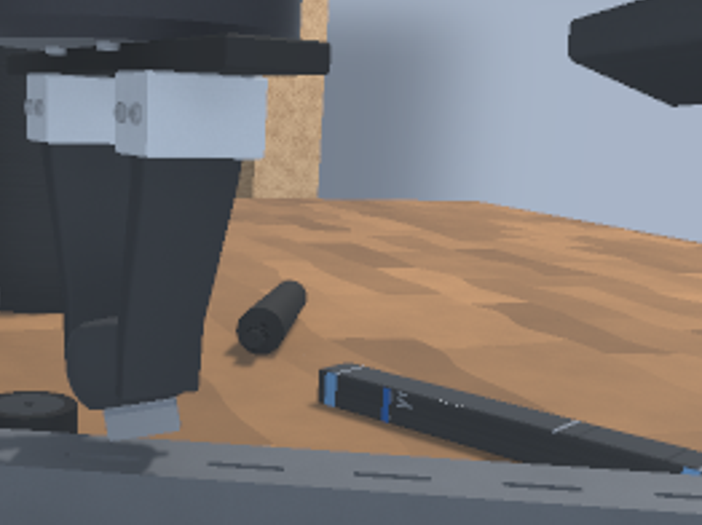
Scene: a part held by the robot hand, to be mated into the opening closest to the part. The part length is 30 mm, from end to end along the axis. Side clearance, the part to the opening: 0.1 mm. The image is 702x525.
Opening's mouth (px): [102, 456]
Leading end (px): [145, 434]
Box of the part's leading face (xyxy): [110, 428, 179, 441]
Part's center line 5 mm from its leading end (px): [141, 416]
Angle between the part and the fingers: 13°
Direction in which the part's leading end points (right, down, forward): [0.17, 0.98, 0.14]
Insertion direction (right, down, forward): [-0.04, 0.97, 0.22]
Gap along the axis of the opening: 3.8 mm
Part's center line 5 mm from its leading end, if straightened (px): [145, 416]
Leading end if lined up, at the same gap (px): [102, 442]
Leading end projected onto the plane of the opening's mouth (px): [144, 449]
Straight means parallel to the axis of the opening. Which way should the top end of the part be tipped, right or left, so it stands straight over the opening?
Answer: It should be tipped right.
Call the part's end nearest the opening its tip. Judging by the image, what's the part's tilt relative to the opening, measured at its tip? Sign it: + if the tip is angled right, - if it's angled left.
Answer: 11°
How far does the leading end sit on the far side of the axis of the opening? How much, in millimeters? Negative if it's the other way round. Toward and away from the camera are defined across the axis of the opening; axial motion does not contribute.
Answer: 5.8
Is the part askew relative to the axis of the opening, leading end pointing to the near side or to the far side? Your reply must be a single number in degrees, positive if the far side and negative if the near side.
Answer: -6
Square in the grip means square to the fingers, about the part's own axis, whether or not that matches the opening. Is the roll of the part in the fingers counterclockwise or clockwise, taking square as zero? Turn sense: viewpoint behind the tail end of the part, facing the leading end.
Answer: Clockwise
